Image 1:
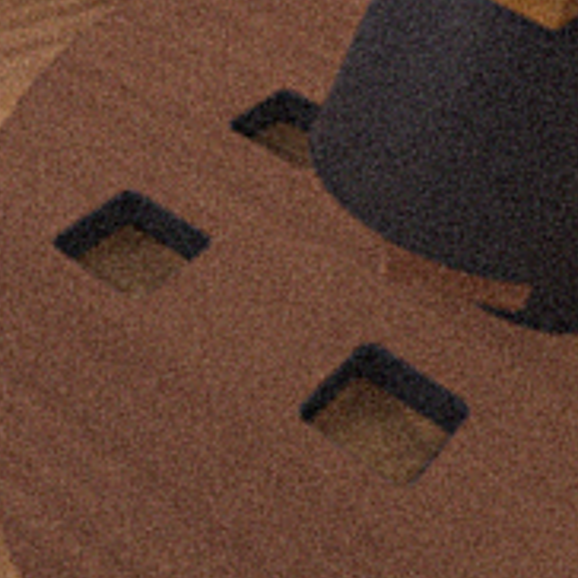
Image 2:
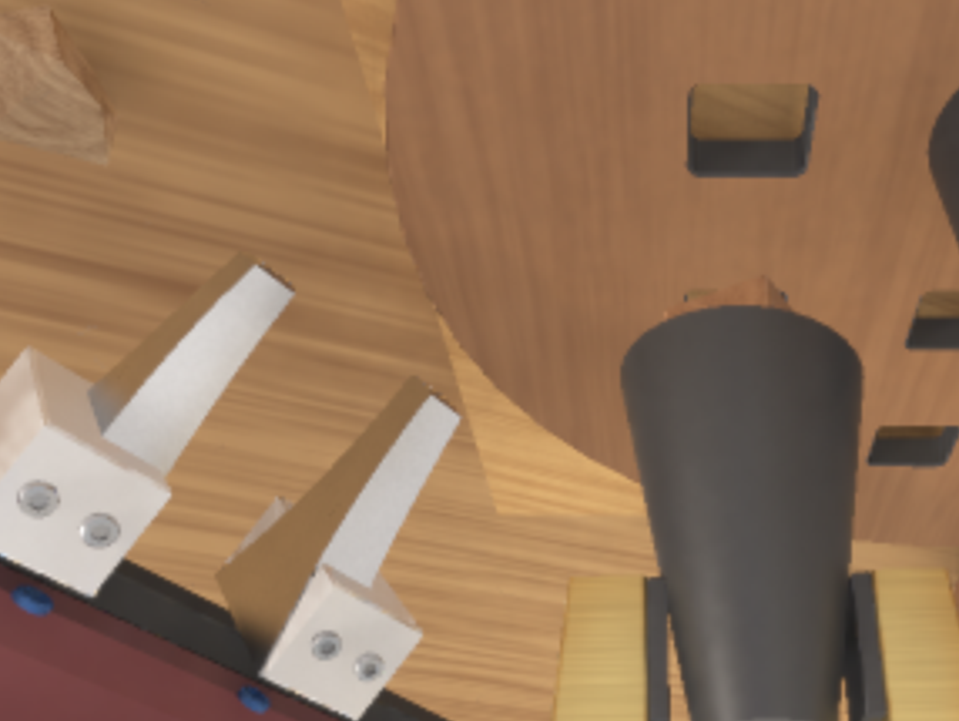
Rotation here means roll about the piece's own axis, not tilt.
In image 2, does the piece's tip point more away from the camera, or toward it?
Away
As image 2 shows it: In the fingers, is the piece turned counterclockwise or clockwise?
Counterclockwise
